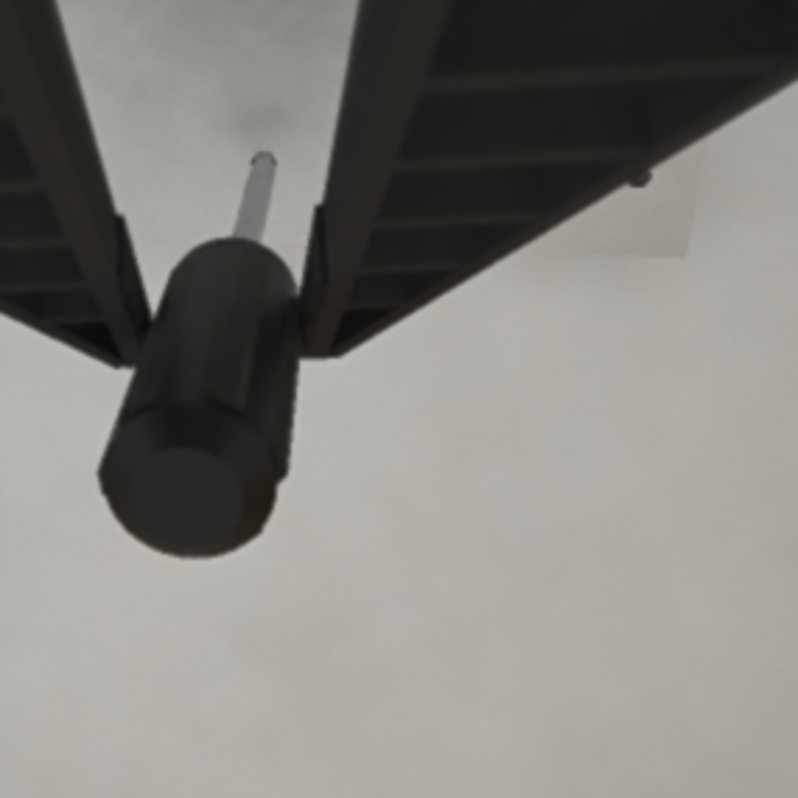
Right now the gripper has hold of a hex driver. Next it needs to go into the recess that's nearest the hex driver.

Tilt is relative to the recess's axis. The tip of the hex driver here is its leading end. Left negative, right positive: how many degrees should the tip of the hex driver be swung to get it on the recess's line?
-3°
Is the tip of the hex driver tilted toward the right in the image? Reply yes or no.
yes
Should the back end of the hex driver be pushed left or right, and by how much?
Right, 3°
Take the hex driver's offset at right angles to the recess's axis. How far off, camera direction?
2.2 mm too close to the camera.
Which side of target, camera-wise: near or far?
Near.
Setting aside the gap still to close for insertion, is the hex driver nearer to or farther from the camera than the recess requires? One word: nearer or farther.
nearer
